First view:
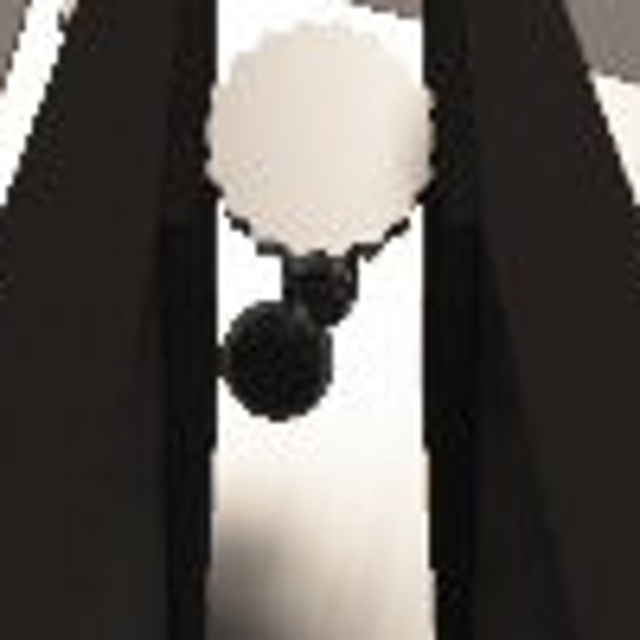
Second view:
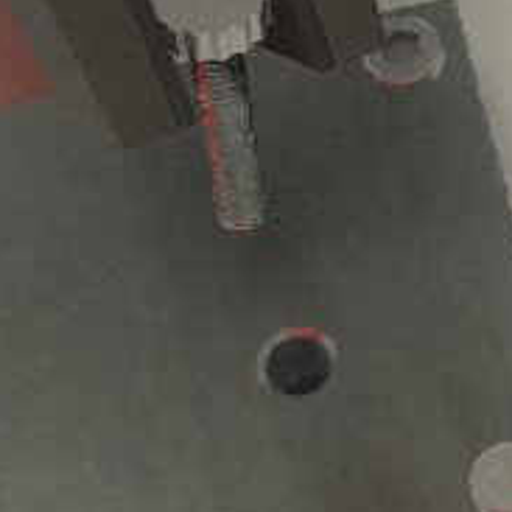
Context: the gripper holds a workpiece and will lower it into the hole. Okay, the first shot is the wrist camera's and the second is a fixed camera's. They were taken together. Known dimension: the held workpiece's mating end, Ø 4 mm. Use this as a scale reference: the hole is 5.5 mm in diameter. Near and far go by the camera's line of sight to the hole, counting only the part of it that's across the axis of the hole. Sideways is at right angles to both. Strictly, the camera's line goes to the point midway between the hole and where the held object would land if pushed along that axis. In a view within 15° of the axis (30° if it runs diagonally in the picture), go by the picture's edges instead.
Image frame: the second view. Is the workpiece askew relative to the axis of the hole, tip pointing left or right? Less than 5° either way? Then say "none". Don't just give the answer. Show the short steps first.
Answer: Tip at (240, 209)
20 mm back along its center line: (217, 66)
If it were straight, that would be at (188, 80)
The difference has a component of 32.7 px right
At about 13.93 px/mm, that's 32.7 / 13.93 = 2.3 mm
Its upper end leans asin(2.3 / 20) = 7° that way, so its tip points left
Answer: left

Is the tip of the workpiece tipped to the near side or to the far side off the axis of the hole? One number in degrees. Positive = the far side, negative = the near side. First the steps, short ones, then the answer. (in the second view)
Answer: Tip at (240, 209)
20 mm back along its center line: (217, 66)
If it were straight, that would be at (188, 80)
The difference has a component of 3.7 px to the far side
At about 11.67 px/mm, that's 3.7 / 11.67 = 0.3 mm
Its upper end leans asin(0.3 / 20) = 1° that way, so its tip points to the near side
Answer: -1

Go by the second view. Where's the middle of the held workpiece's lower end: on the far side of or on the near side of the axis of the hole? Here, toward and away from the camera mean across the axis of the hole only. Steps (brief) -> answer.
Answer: Tip at (240, 209), hole at (296, 362)
Gap along the axis ≈ 24.5 mm
Pushed straight in, it lands at (296, 349)
Its miss has a component of 12.5 px to the far side
Scale that way ≈ 10.64 px/mm
Offset = 12.5 / 10.64 = 1.2 mm
Answer: far side

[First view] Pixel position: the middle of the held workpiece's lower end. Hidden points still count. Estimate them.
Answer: (320, 291)

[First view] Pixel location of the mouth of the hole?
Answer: (278, 358)

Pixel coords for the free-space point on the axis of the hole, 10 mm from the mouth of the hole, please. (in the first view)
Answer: (297, 324)

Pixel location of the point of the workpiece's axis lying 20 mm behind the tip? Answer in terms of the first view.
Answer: (320, 197)

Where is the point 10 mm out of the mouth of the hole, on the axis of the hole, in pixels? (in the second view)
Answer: (274, 308)

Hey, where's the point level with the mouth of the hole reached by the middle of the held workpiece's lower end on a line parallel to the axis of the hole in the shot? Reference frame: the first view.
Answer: (270, 379)

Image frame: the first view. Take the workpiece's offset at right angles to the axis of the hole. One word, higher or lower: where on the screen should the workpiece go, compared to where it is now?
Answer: higher

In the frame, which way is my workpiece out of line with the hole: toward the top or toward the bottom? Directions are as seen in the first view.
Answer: bottom
